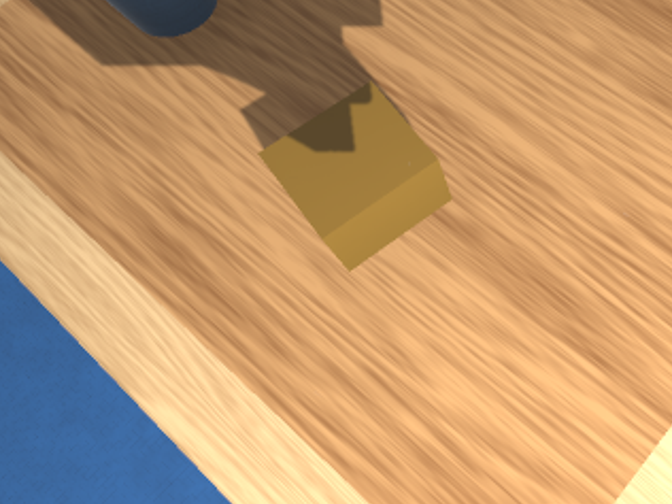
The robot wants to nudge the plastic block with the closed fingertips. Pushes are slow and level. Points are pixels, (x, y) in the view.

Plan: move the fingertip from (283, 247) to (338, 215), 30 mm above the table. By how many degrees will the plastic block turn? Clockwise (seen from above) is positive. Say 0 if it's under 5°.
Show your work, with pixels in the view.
In the view, it goes mostly right.
The center of mass is at (360, 177). Projected to the push's height, it's at (355, 169).
The push's line passes below the center of mass.
Pushing right, below the center of mass, turns it counterclockwise.
Answer: -18
